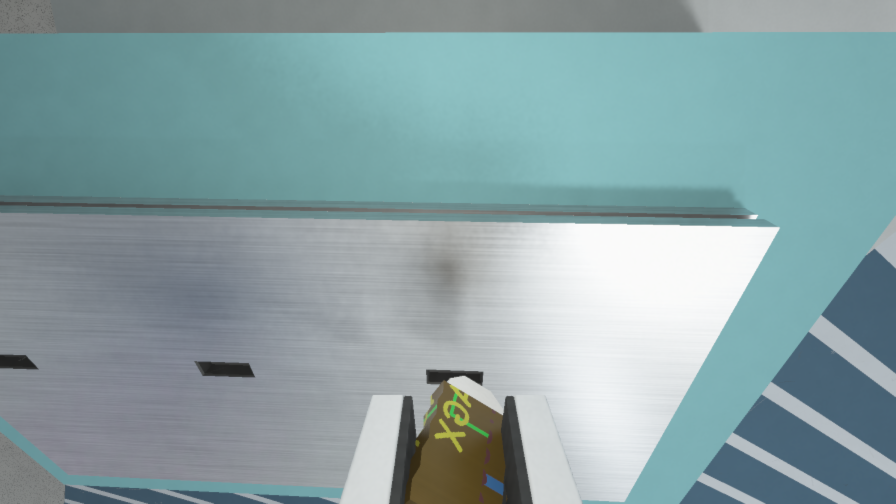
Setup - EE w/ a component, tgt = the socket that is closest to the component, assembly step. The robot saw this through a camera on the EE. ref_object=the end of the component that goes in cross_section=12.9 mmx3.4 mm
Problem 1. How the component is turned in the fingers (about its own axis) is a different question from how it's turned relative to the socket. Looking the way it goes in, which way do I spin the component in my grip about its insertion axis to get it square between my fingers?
Counterclockwise
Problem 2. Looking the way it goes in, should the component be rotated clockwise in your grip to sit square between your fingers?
No
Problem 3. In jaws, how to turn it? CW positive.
-29°
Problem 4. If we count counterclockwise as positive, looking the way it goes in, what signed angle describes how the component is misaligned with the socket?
-28°
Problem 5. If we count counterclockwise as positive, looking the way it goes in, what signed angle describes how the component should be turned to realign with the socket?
28°
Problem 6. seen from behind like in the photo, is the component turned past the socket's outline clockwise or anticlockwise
clockwise
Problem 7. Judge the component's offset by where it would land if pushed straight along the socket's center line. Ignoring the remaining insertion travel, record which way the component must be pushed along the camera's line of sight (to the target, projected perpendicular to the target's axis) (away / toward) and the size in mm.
Away, 15.6 mm
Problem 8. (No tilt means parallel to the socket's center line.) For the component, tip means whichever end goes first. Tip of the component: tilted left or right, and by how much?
Right by 10°
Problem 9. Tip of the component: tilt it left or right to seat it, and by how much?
Left by 10°
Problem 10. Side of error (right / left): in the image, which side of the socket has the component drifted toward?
Right
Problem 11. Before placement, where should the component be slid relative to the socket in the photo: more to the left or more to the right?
It should be slid more to the left.
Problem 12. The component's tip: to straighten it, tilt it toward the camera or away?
Toward, by 5°.
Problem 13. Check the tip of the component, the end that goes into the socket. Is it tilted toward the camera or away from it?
Away from it
